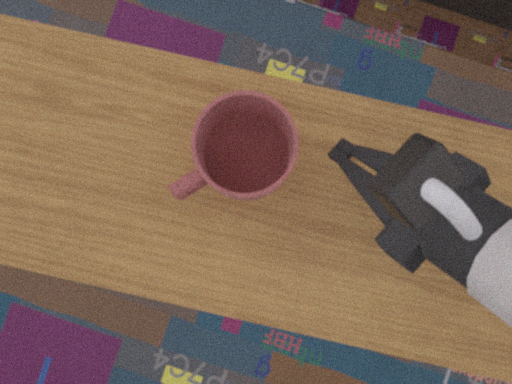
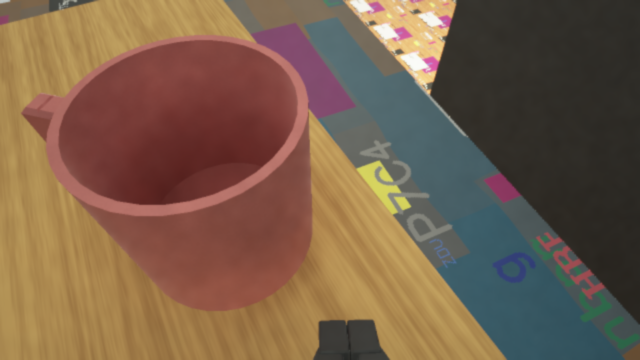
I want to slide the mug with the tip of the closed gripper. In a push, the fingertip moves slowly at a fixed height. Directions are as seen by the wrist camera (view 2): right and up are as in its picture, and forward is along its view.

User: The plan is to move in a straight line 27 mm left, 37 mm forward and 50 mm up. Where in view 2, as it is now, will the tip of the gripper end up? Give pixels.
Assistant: (282, 189)

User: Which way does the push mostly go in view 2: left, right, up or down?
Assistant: up

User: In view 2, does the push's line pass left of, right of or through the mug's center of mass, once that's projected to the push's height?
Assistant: Right of it

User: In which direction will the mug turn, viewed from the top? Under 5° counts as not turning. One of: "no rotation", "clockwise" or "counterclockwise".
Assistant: counterclockwise

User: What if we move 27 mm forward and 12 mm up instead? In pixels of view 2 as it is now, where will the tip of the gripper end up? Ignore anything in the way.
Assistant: (342, 277)

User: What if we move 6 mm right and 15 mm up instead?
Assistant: (363, 288)

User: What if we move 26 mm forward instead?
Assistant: (342, 305)

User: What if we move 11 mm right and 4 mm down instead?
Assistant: (377, 339)

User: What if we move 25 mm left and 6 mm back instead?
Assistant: (276, 334)

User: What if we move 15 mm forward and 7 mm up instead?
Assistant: (343, 295)
